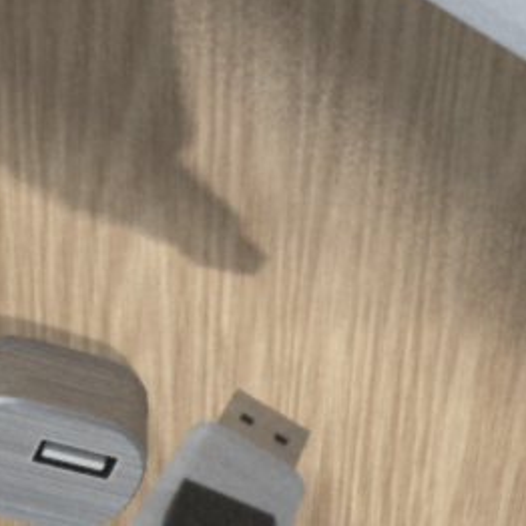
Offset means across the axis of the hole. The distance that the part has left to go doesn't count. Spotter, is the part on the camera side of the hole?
Yes

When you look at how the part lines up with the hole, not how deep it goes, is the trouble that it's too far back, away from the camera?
No

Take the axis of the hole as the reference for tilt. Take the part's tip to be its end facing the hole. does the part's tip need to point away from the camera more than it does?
no

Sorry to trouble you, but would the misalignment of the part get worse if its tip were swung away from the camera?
Yes

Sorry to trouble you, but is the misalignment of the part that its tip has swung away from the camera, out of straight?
Yes

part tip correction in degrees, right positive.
-20

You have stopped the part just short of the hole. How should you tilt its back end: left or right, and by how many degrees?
Right, 20°

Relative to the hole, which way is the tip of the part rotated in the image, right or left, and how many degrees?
Right, 20 degrees

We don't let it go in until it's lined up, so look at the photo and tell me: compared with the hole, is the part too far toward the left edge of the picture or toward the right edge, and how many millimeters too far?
Toward the right edge, 27.7 mm

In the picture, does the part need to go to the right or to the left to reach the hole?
It needs to go to the left.

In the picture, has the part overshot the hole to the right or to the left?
It has overshot to the right.
